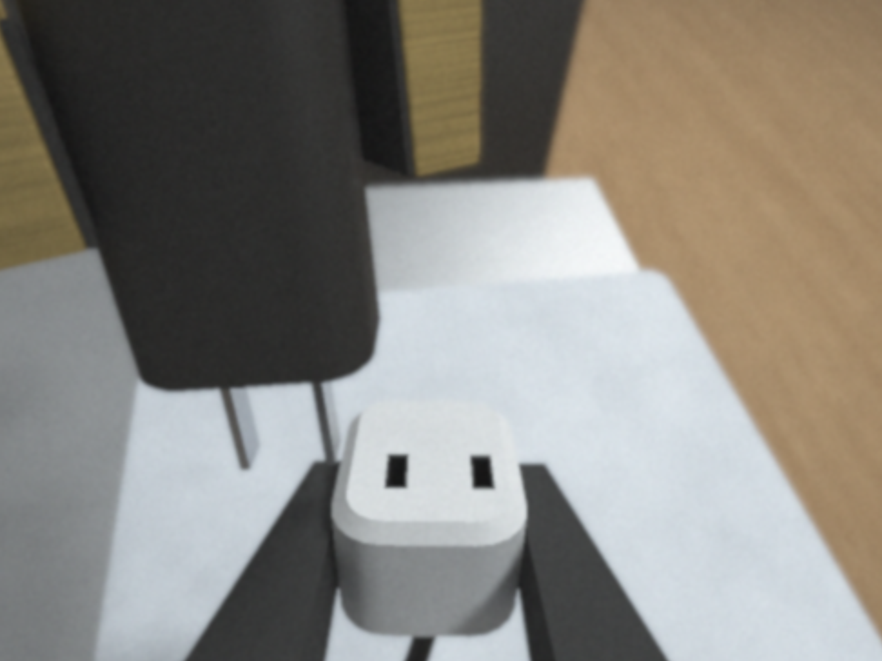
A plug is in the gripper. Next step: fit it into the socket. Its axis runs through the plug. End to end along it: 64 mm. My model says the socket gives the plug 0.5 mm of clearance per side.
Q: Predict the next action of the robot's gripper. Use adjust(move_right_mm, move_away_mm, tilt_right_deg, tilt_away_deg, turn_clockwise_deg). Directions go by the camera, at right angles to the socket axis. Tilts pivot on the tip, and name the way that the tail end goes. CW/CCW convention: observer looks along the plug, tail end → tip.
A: adjust(21.9, -5.0, 4, -2, 1)

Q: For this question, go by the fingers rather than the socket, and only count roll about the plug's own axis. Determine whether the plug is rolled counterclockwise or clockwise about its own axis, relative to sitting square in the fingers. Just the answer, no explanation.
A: clockwise
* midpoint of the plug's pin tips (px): (292, 457)
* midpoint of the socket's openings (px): (439, 471)
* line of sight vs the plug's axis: 56.5 deg
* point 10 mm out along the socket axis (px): (440, 415)
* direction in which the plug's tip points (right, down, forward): [0.07, 0.88, 0.47]
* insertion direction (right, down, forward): [-0.01, 0.87, 0.50]

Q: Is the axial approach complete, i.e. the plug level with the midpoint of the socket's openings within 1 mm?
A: yes
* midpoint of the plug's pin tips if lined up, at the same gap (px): (439, 467)
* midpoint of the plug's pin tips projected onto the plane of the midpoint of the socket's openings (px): (293, 460)
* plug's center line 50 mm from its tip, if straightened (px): (246, 97)
